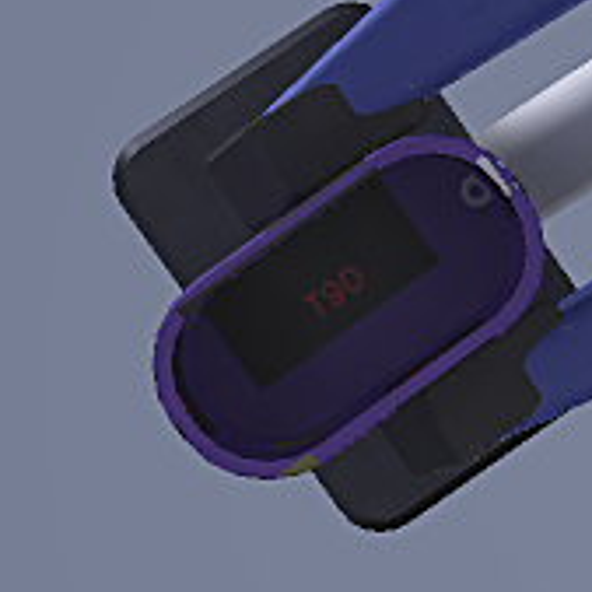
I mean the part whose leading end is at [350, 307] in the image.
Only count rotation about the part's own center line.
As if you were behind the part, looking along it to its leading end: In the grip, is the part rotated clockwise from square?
yes
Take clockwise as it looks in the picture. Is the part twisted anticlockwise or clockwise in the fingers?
anticlockwise
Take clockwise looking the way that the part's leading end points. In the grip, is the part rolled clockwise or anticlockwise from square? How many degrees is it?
3 degrees clockwise
